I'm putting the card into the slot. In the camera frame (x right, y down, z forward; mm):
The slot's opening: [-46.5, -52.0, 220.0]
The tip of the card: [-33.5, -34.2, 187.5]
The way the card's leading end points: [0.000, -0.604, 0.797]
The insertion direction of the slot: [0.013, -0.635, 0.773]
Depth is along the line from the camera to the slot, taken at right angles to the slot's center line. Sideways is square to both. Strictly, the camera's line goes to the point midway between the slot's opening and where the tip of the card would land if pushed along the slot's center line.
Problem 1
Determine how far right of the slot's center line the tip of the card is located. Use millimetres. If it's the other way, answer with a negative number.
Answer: 10
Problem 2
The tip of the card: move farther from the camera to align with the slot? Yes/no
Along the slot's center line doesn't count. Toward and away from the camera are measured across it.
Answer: yes
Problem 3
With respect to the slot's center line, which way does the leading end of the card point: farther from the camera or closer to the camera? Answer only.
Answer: farther
